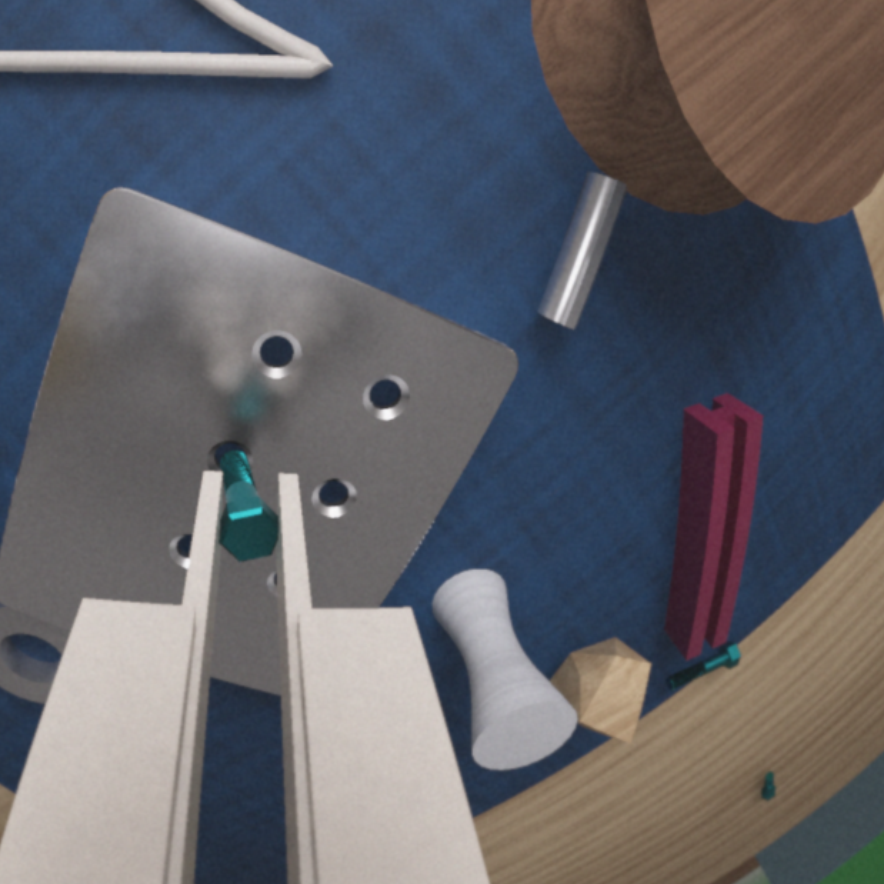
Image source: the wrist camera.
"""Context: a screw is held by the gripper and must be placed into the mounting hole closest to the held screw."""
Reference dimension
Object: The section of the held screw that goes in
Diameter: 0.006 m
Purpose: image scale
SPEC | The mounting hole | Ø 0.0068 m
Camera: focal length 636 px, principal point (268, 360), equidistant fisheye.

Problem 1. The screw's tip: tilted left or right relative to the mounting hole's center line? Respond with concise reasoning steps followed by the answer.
Tip at (234, 462)
30 mm back along its center line: (250, 535)
If it were straight, that would be at (227, 547)
The difference has a component of 21.5 px right
At about 6.13 px/mm, that's 21.5 / 6.13 = 3.5 mm
Its tail end leans asin(3.5 / 30) = 7° that way, so its tip points left
Final answer: Left
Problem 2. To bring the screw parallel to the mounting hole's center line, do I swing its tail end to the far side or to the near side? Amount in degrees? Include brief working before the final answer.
Tip at (234, 462)
30 mm back along its center line: (250, 535)
If it were straight, that would be at (227, 547)
The difference has a component of 13.2 px to the near side
At about 4.94 px/mm, that's 13.2 / 4.94 = 2.7 mm
Its tail end leans asin(2.7 / 30) = 5° that way, so its tip points to the far side
Final answer: 5° to the far side
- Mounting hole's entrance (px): (229, 461)
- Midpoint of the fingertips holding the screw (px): (249, 506)
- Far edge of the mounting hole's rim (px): (228, 475)
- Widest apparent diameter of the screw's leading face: 28 px
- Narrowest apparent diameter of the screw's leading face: 25 px
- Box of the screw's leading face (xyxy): [220, 449, 248, 475]
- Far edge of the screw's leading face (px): (233, 475)
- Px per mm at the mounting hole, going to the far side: 4.3
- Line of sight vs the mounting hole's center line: 28°
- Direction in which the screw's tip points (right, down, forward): [-0.14, -0.25, 0.96]
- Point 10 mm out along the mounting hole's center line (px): (227, 485)
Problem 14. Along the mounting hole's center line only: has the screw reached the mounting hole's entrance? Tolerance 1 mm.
Yes
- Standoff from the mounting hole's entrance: 0.5 mm
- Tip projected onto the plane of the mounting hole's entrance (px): (234, 461)
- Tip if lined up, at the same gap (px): (229, 462)
